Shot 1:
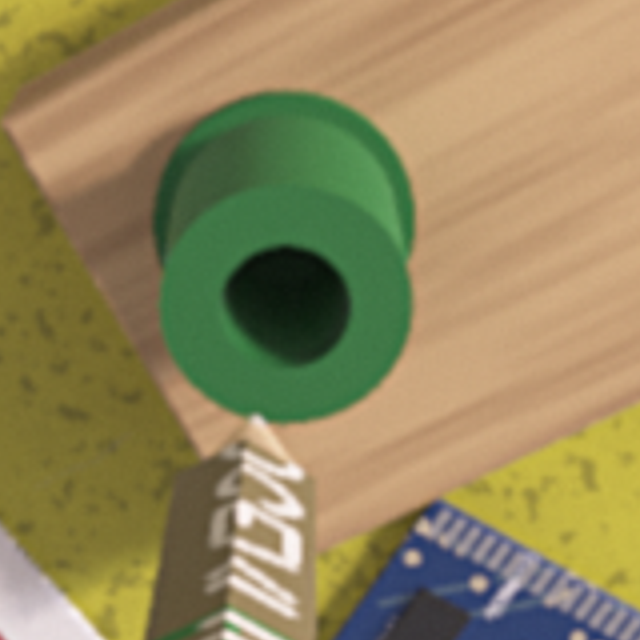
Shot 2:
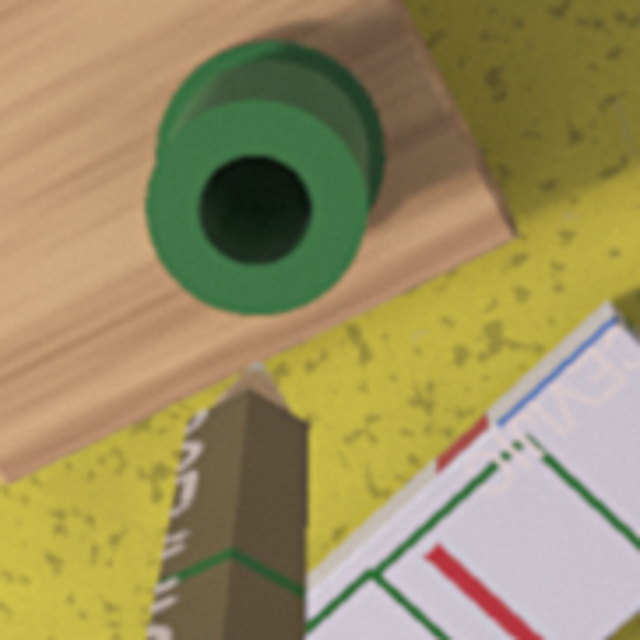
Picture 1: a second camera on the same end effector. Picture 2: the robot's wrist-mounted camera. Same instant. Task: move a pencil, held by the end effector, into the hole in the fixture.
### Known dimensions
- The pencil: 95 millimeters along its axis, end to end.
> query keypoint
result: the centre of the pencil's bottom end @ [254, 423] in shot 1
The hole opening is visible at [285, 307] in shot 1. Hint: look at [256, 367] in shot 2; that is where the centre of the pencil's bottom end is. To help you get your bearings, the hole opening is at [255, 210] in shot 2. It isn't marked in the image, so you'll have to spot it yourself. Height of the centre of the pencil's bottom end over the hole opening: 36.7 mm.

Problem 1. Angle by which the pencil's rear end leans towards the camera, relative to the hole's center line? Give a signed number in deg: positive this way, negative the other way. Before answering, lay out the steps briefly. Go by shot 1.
If it were straight, the pencil would be seen about 22° from end-on
It's seen about 20° from end-on
Its rear end leans 22 - 20 = 2° nearer to the camera, so its leading end points further from the camera
Answer: 2
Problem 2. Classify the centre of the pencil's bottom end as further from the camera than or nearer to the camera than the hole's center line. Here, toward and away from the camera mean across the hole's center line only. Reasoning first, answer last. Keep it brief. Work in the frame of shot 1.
Shot 1: leading end at [254, 423], hole at [285, 307]
Shot 2: leading end at [256, 367], hole at [255, 210]
Let g be the gap along the axis, d the offset away from shot 1's camera, and s the offset to the right in shot 1
s ≈ -2.5 mm
In shot 1 it looks 8.0 mm out along the axis: 0.32 g + 0.95 d + 0.02 s = 8.0
In shot 2 it looks 12.1 mm out along the axis: 0.25 g - 0.94 d + 0.25 s = 12.1
Solving: g = 36.5 mm, d = -3.8 mm
Answer: nearer
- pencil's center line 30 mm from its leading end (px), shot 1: [236, 604]
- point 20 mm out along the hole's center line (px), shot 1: [287, 389]
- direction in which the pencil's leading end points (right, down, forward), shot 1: [0.12, -0.31, 0.94]
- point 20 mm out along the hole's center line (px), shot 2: [240, 263]
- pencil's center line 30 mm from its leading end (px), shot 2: [239, 538]
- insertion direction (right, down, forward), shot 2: [0.14, -0.26, 0.95]
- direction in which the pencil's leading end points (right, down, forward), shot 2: [0.12, -0.31, 0.94]
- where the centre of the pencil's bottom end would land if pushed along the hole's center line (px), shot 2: [279, 249]
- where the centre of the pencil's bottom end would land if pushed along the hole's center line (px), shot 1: [257, 264]
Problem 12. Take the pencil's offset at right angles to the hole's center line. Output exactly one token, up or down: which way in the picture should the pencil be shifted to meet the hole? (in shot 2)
up
